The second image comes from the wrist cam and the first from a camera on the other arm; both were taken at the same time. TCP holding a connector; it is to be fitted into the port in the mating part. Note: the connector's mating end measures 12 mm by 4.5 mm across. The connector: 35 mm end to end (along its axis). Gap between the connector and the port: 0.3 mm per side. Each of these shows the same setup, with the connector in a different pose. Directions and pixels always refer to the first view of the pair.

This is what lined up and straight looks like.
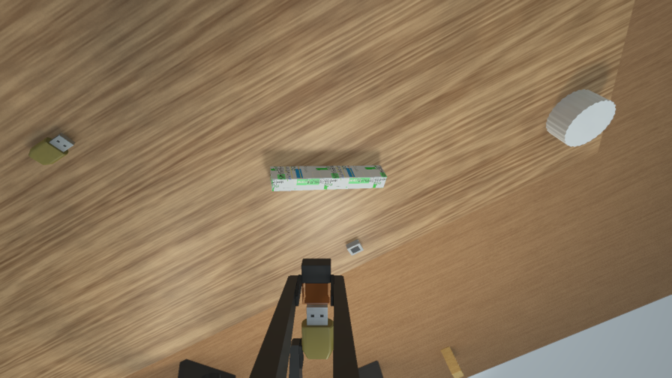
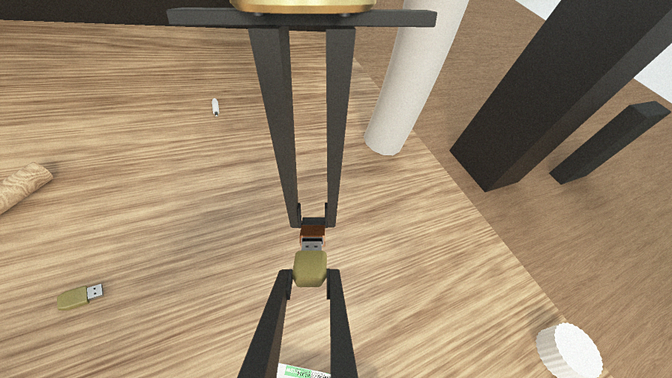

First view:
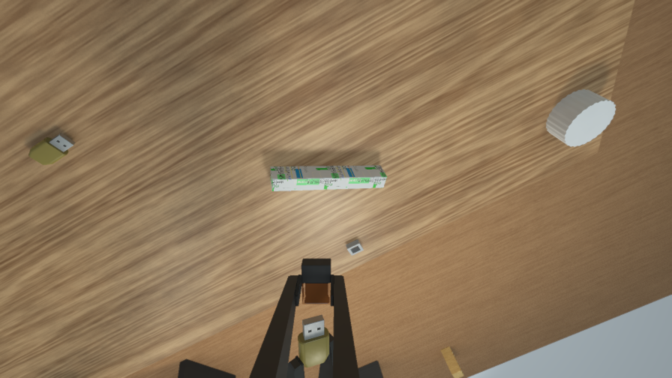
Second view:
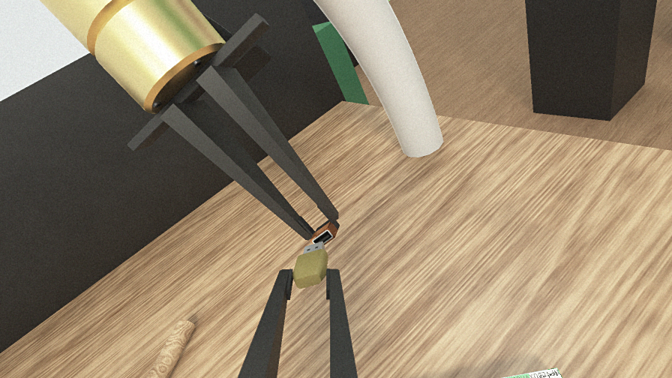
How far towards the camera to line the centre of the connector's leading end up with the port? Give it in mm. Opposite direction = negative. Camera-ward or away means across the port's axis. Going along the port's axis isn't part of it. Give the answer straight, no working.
-1
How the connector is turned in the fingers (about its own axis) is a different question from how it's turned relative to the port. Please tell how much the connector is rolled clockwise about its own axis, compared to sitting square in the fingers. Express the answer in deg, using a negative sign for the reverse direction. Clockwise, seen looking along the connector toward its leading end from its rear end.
-20
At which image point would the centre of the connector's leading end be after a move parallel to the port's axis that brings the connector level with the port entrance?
[312, 301]

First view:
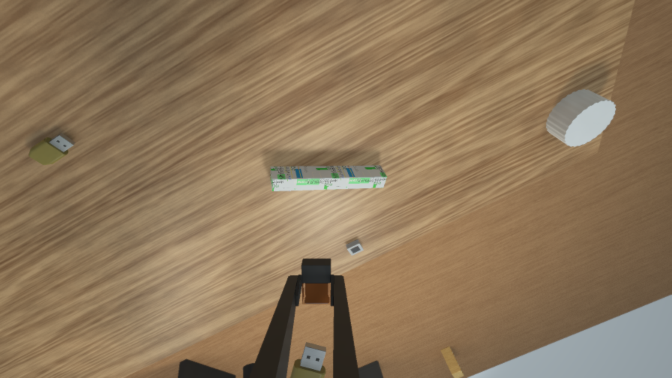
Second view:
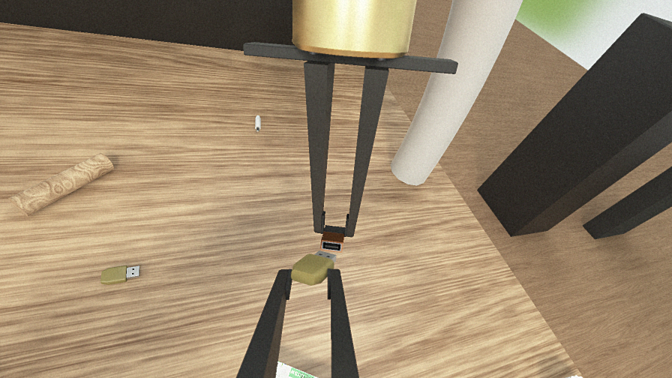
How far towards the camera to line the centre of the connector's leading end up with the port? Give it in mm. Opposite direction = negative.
-7
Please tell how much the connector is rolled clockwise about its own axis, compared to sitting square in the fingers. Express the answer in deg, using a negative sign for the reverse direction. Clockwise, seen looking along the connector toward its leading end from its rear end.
+7
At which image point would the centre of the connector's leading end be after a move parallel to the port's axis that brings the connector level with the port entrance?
[315, 308]
